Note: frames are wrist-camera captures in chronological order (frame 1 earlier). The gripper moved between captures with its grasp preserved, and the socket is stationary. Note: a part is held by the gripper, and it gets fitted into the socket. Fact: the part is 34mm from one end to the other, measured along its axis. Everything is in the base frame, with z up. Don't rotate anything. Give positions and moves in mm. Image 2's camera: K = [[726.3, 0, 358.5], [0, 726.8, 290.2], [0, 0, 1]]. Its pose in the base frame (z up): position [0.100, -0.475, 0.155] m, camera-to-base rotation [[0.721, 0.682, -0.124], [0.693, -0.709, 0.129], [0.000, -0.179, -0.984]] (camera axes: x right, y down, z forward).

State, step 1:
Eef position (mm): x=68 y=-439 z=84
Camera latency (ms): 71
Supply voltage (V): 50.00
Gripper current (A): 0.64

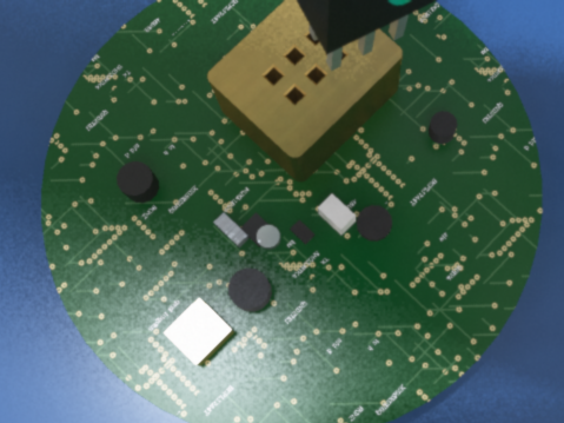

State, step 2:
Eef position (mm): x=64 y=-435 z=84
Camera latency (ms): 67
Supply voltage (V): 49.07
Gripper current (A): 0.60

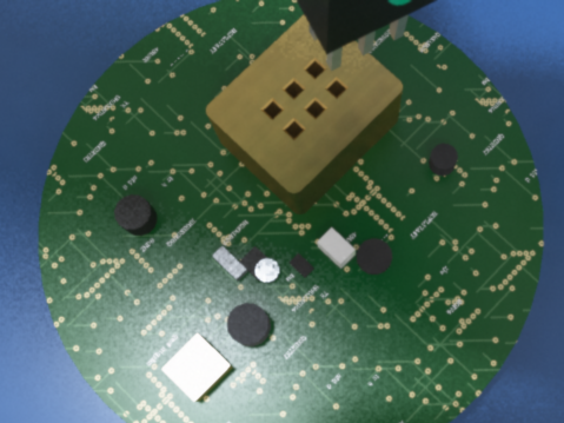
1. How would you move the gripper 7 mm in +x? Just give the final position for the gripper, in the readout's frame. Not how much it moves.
x=71 y=-435 z=84
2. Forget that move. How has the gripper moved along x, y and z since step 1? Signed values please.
x=-4 y=4 z=0
